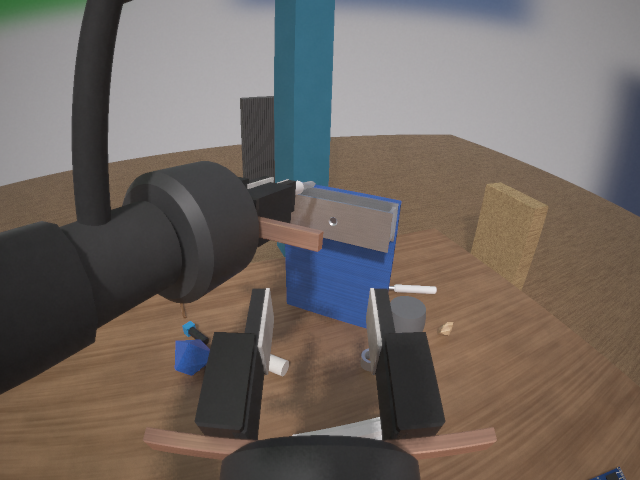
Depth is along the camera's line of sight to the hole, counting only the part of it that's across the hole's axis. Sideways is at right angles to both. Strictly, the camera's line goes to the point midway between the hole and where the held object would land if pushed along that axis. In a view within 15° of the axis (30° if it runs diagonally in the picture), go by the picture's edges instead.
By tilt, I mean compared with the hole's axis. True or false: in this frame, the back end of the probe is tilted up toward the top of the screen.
True

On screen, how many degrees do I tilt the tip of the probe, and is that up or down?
7°, up

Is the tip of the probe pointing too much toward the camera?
No

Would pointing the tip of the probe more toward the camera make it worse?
No

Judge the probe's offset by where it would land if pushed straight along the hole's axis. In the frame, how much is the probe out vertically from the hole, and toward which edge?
36 mm, toward the top edge
